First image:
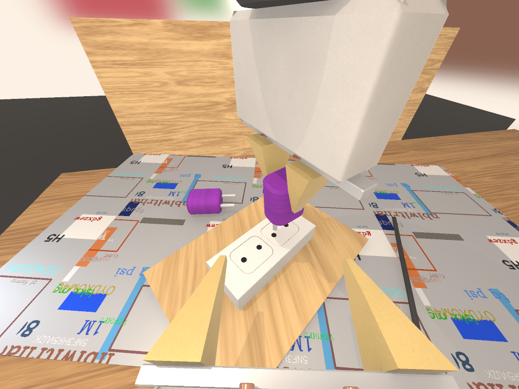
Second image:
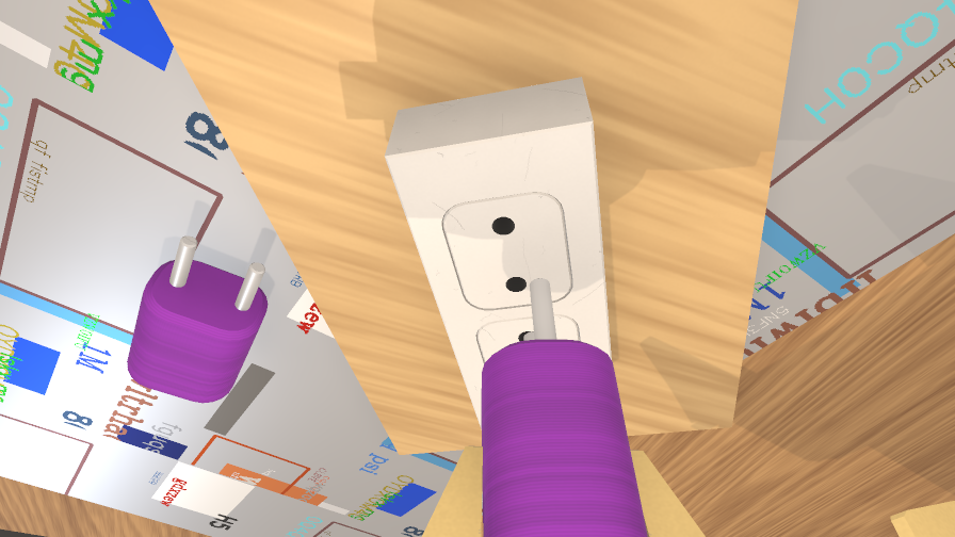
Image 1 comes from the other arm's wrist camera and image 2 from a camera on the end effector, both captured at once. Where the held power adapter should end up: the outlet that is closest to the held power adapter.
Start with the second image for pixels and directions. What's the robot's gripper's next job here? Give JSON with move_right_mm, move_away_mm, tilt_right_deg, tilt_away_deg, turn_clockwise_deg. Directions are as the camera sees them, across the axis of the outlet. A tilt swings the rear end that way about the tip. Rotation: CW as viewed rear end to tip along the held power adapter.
{"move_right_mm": -5.5, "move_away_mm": -3.0, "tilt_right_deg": -2, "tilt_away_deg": -6, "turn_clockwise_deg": -12}
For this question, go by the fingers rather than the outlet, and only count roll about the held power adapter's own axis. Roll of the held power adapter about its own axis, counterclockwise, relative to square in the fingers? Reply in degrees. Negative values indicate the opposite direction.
0
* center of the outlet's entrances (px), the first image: [280, 229]
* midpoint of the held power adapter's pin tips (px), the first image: [283, 224]
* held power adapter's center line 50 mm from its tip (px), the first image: [285, 185]
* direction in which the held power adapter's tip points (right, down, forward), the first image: [0.05, 0.69, 0.72]
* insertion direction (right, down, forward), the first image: [-0.01, 0.75, 0.66]
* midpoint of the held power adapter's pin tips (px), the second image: [535, 310]
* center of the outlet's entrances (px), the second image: [510, 256]
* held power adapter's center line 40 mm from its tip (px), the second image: [553, 486]
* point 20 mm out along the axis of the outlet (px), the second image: [511, 316]
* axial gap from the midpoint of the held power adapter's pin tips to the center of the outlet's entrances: 15.8 mm
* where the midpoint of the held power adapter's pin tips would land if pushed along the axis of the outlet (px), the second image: [532, 264]
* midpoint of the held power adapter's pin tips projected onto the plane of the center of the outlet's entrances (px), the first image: [281, 234]
